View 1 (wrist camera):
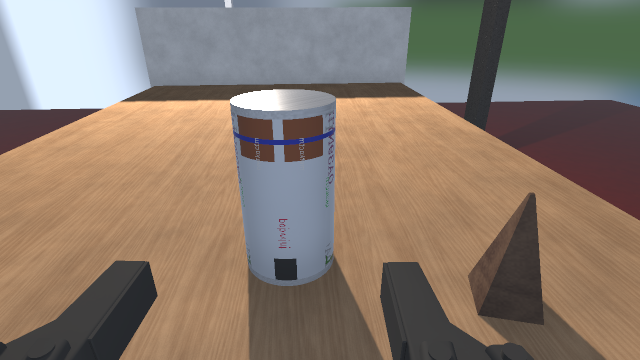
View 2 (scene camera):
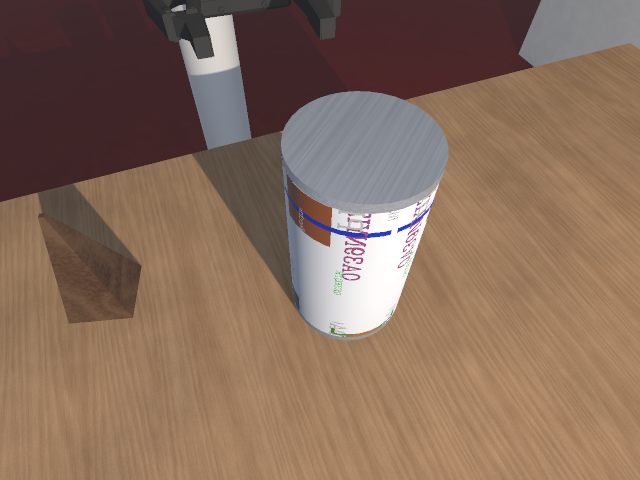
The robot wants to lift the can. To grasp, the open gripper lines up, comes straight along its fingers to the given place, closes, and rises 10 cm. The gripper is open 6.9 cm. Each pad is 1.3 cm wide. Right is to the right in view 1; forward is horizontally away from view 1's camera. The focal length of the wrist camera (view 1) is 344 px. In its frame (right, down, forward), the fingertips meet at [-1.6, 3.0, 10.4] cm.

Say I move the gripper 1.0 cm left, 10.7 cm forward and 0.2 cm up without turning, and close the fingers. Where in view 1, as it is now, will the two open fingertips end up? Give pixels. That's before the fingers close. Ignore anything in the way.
[217, 151] and [335, 151]

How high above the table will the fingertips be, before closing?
9.7 cm

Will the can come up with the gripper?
No.

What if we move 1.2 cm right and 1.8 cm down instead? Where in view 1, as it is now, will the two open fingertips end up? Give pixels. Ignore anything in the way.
[201, 321] and [414, 323]

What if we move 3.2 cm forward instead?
[189, 223] and [368, 223]

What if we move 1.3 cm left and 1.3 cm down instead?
[122, 311] and [338, 313]
